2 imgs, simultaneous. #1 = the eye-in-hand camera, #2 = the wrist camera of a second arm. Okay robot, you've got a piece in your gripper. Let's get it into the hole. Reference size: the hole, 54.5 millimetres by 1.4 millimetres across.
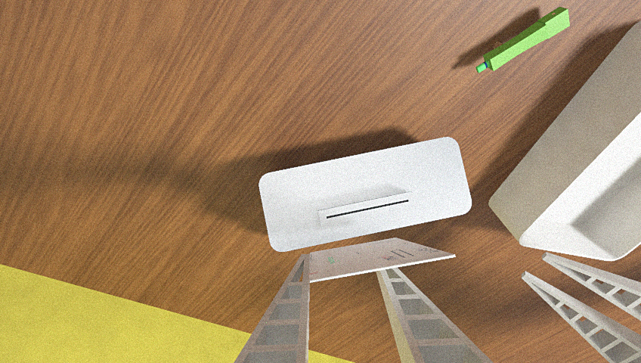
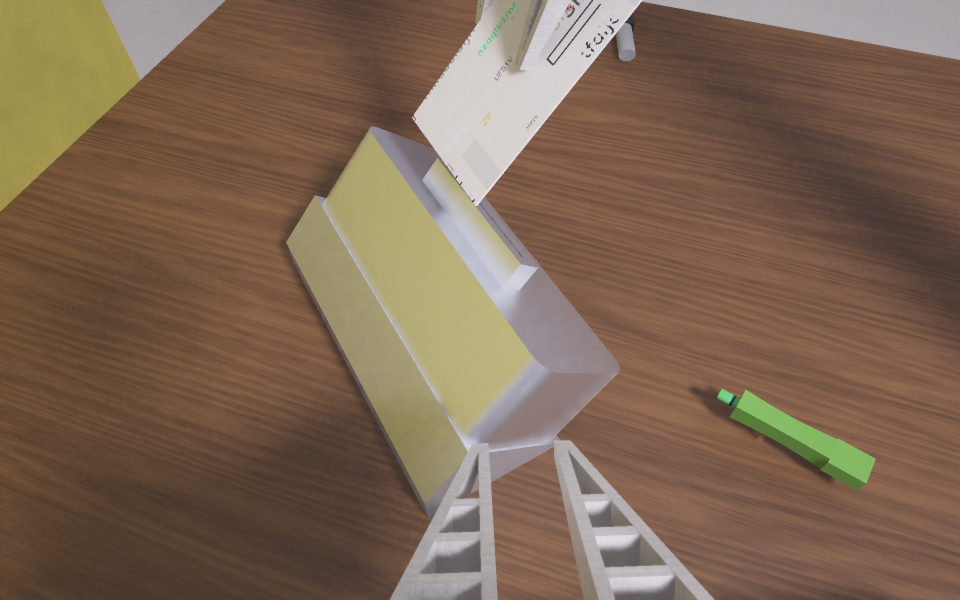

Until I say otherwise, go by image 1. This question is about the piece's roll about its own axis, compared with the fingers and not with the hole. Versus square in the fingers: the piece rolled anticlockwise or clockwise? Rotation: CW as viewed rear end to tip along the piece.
Anticlockwise
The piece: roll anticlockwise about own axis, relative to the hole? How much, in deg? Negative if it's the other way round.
-2
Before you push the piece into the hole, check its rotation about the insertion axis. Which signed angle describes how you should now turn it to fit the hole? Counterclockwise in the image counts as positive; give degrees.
+2°
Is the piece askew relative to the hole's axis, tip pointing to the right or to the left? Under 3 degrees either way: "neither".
neither
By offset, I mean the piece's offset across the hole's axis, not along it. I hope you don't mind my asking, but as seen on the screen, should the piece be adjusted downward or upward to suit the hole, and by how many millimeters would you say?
Upward, 22.5 mm
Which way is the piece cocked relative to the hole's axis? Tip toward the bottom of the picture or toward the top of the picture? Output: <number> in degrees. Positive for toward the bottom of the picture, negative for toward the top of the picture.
2
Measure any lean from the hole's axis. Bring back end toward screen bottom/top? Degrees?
Toward screen bottom, 2°
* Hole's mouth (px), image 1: (367, 209)
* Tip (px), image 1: (353, 245)
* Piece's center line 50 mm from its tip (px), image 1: (366, 255)
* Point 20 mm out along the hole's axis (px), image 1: (373, 209)
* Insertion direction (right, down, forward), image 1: [-0.01, 0.07, 1.00]
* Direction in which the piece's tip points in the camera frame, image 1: [-0.03, 0.10, 0.99]
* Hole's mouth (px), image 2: (485, 210)
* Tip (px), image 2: (442, 159)
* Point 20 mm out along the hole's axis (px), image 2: (516, 169)
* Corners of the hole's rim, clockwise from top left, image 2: (451, 168), (453, 169), (522, 256), (520, 255)
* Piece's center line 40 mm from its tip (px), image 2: (509, 69)
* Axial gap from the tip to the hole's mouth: 7.4 mm
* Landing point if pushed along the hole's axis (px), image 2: (431, 175)
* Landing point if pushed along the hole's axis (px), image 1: (351, 244)
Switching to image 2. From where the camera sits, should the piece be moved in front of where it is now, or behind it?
behind
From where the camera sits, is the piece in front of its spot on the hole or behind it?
in front
